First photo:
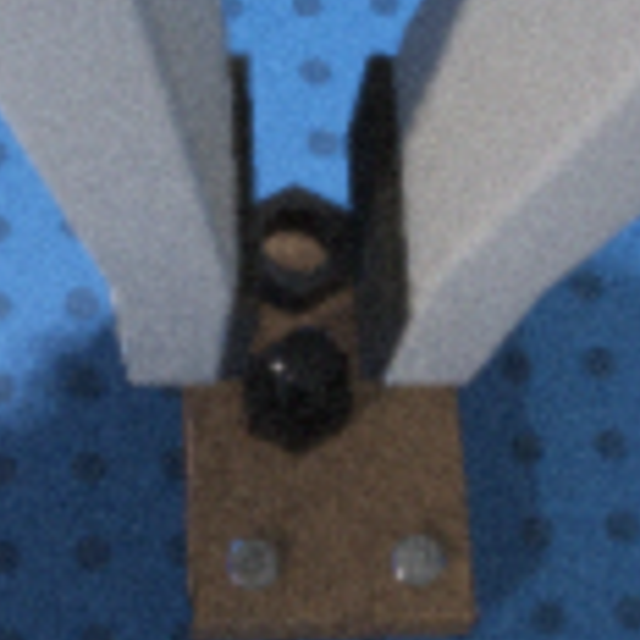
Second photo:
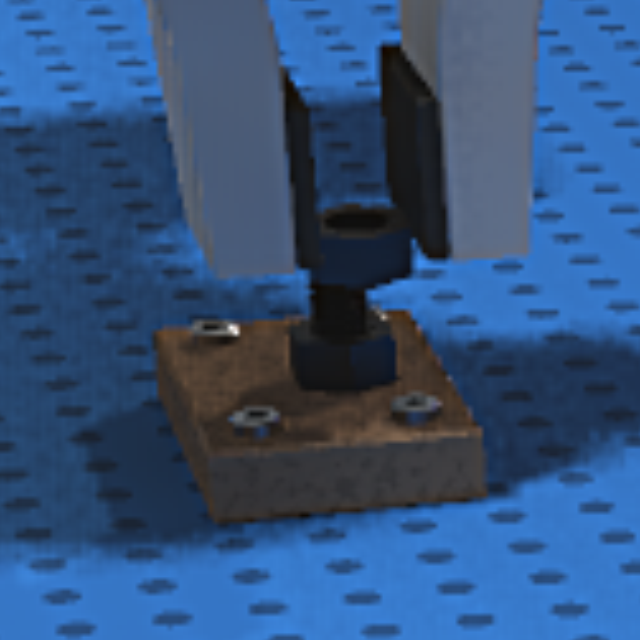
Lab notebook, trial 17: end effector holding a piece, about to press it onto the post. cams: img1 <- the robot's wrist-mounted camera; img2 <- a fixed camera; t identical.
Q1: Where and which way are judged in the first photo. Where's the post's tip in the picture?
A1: (308, 355)
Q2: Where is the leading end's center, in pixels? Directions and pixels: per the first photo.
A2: (292, 264)
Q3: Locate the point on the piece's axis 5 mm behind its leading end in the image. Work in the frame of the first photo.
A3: (297, 237)
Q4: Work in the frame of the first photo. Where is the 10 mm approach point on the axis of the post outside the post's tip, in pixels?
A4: (321, 309)
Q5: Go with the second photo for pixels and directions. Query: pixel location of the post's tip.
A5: (335, 258)
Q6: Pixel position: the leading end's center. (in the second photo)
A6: (360, 272)
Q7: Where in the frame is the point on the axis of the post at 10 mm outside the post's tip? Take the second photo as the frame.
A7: (328, 159)
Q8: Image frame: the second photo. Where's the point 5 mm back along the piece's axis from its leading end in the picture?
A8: (356, 222)
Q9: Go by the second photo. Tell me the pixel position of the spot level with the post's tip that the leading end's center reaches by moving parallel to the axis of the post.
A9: (360, 283)
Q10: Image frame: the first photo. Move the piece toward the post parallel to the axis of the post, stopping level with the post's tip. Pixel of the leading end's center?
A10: (290, 269)
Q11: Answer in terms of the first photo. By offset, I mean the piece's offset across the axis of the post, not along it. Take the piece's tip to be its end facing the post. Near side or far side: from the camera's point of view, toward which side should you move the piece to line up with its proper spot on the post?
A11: Near side
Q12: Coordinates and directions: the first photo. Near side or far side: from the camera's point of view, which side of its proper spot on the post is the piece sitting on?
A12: Far side
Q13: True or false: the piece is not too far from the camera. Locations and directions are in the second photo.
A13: True
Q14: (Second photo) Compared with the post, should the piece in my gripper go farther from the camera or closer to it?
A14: It should go farther from the camera.
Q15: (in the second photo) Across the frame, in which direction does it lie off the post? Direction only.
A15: right
